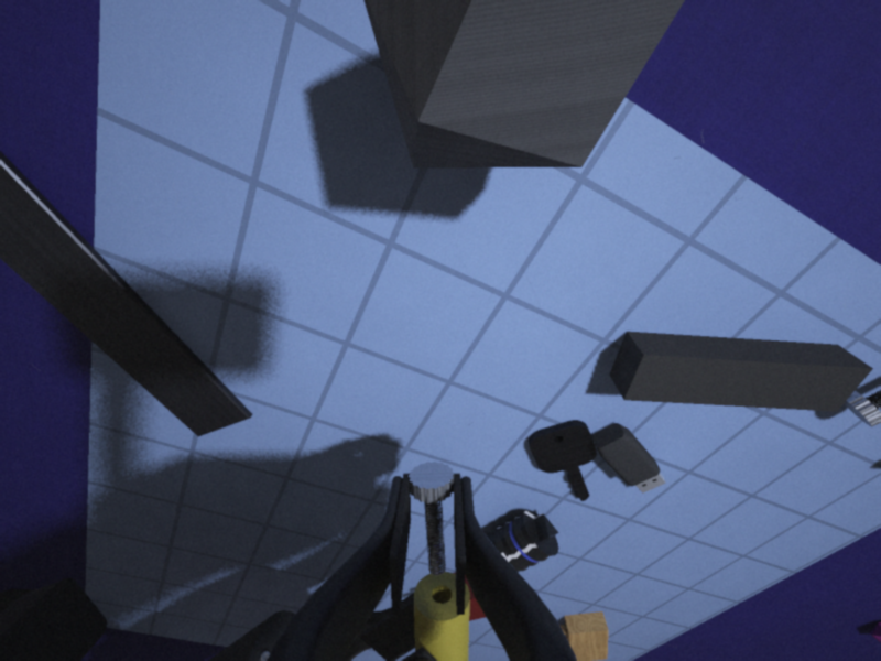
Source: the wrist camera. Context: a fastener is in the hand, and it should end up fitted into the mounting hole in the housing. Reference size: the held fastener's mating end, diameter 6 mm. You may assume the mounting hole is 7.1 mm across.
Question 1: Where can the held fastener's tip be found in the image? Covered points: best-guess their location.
(437, 568)
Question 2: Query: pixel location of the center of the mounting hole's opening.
(441, 594)
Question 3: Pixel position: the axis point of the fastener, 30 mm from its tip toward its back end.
(432, 493)
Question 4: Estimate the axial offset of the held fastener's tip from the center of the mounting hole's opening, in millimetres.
11.0 mm
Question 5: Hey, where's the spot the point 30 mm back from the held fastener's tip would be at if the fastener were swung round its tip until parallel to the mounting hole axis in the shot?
(436, 492)
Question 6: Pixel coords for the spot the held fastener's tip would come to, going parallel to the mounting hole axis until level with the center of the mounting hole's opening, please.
(437, 594)
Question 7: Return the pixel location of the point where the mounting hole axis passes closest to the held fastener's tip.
(441, 568)
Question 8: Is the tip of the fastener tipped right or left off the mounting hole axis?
Right
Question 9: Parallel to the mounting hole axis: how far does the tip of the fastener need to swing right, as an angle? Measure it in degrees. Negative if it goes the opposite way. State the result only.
-2.6
